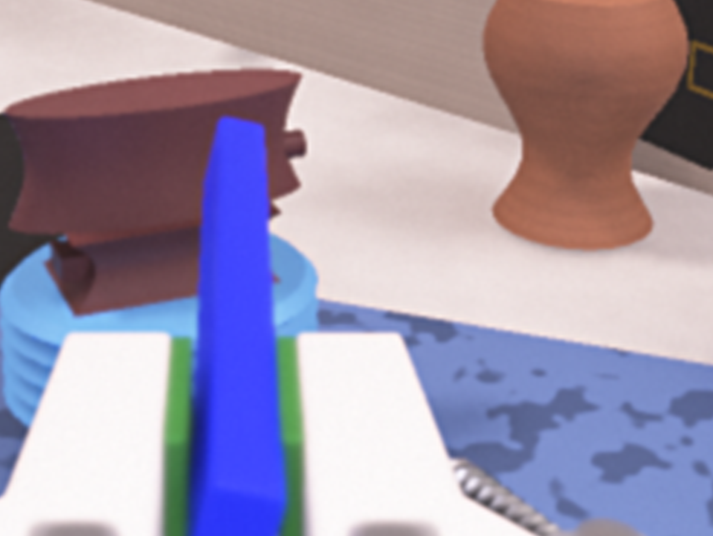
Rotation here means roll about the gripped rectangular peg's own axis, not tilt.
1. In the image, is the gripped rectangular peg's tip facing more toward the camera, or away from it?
away
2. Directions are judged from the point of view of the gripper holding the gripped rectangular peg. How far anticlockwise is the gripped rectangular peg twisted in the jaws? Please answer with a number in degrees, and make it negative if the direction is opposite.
-13
